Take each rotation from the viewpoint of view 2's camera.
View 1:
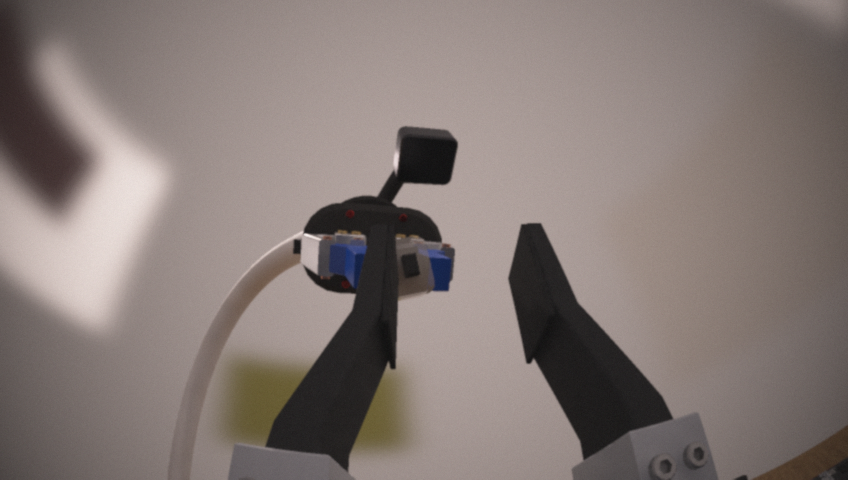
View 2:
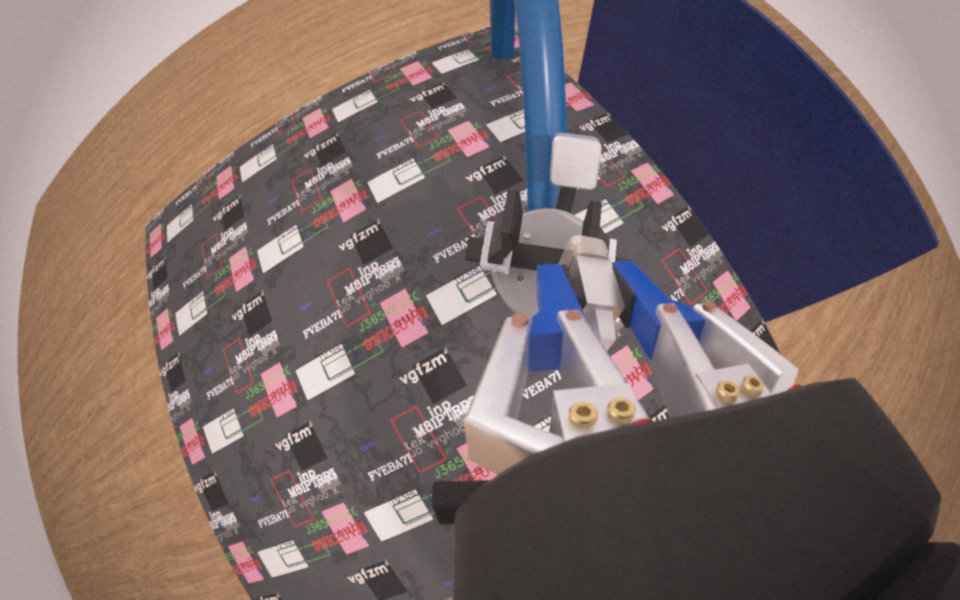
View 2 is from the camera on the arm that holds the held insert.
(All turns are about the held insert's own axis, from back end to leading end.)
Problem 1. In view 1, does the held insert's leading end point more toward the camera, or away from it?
toward

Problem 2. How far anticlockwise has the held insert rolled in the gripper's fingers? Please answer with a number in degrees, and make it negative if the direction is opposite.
-12
